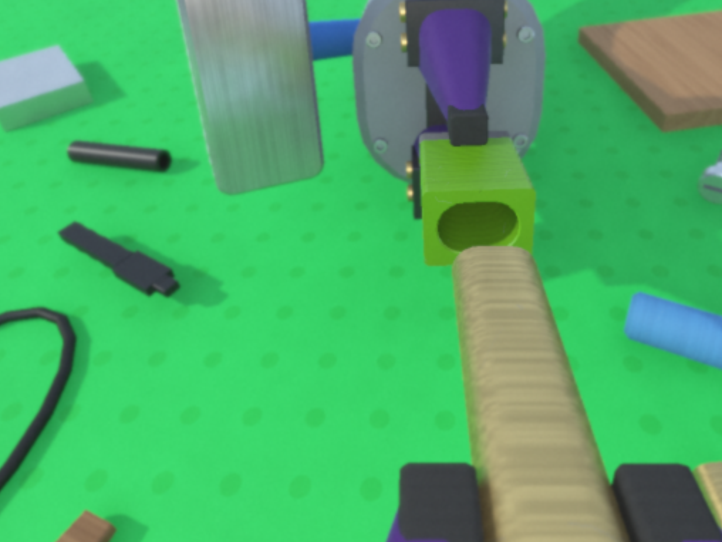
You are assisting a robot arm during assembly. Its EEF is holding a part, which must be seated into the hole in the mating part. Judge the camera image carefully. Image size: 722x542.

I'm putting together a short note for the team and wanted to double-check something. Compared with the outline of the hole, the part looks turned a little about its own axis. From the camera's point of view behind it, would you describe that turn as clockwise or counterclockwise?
Clockwise
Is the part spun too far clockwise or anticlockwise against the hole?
clockwise
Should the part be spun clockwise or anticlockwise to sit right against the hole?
anticlockwise
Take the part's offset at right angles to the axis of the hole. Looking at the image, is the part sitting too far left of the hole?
No
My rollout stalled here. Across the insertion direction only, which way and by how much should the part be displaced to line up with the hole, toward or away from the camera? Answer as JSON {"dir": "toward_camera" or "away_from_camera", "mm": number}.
{"dir": "away_from_camera", "mm": 2}
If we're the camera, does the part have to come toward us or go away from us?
away from us
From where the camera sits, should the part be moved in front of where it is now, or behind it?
behind
